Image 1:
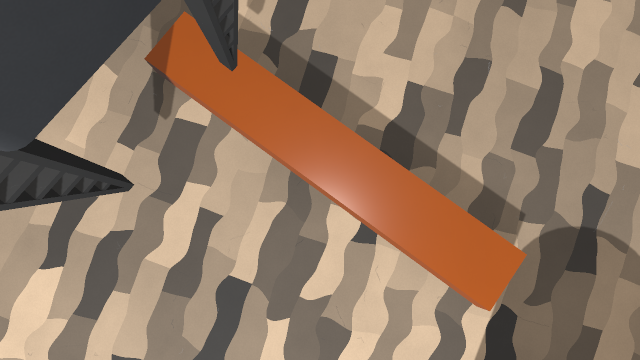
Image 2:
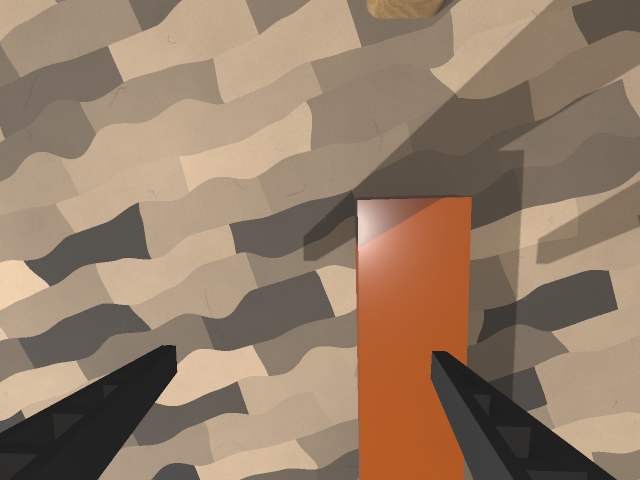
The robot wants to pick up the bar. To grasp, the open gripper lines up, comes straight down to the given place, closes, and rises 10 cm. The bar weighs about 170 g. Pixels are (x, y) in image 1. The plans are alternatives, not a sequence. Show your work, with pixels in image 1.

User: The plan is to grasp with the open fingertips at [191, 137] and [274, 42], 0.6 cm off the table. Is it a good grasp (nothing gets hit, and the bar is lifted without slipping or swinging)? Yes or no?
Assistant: Way in: clear.
The fingers overlap it by 1.5 cm from their tips.
Width at the pads: 3.7 cm
Once gripped, the pads press on it head-on.
Weight: about 170 g
Center of mass: [328, 157], 7.3 cm horizontally from the middle of where it's gripped
The pads can hold that.
Answer: Yes

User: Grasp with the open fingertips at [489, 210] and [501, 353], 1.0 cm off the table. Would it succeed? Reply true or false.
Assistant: Way in: clear.
The fingers overlap it by 1.0 cm from their tips.
They meet a corner or a slope.
That's too steep for friction to hold.
Answer: false
